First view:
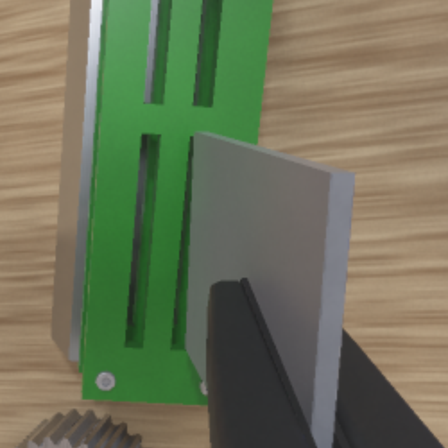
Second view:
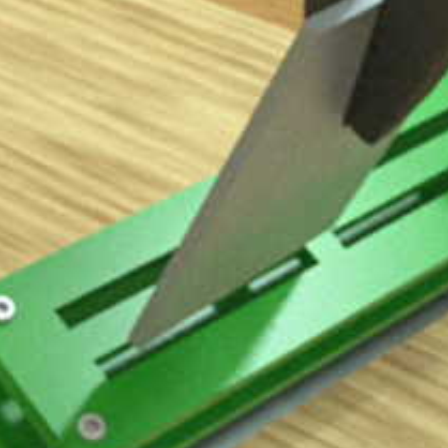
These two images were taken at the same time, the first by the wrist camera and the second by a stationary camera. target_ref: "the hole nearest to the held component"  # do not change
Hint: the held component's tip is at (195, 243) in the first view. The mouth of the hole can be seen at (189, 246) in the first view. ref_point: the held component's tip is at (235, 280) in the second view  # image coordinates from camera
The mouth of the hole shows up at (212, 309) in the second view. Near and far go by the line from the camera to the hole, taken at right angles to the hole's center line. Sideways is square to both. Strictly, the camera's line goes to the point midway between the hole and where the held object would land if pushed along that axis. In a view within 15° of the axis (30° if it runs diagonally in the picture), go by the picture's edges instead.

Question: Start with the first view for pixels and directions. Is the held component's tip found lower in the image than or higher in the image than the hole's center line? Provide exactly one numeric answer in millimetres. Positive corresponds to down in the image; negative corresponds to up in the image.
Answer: -2

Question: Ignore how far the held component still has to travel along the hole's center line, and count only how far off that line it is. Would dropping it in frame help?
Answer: Yes

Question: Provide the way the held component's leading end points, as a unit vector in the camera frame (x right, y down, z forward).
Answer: [0.00, -0.19, 0.98]

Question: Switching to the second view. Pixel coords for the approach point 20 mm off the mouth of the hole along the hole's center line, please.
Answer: (251, 245)

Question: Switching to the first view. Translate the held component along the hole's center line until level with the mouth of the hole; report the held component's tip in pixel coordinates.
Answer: (189, 236)

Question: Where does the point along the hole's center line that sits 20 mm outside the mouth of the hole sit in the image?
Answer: (207, 266)

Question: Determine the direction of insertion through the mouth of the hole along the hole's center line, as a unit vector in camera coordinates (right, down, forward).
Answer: [0.00, -0.19, 0.98]

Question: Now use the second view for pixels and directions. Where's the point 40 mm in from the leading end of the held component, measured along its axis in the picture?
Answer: (322, 139)

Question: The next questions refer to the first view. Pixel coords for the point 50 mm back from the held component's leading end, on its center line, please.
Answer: (258, 308)

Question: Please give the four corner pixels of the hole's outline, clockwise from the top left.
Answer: (190, 135), (209, 136), (189, 351), (170, 350)

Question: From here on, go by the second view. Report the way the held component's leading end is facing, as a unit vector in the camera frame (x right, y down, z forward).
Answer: [-0.28, 0.59, 0.76]

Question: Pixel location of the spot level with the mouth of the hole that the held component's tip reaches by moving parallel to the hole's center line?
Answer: (220, 303)

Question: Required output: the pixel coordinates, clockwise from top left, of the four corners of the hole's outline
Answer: (92, 360), (305, 244), (321, 263), (108, 381)

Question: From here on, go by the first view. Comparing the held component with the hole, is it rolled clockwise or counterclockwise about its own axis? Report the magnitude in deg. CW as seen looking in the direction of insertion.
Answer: Counterclockwise, 3°

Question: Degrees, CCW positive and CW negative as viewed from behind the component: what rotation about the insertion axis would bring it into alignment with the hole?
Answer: -3°
